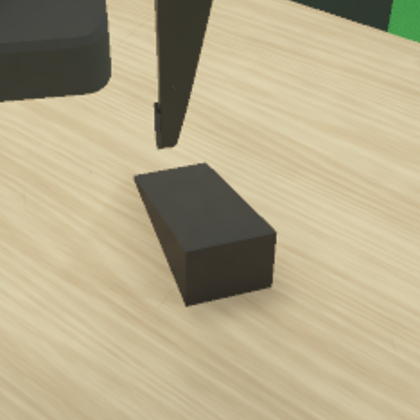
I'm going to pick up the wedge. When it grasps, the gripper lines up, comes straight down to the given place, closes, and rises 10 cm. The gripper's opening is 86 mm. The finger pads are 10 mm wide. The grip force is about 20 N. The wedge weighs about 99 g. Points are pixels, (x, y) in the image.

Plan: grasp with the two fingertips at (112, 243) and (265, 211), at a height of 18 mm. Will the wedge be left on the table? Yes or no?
No
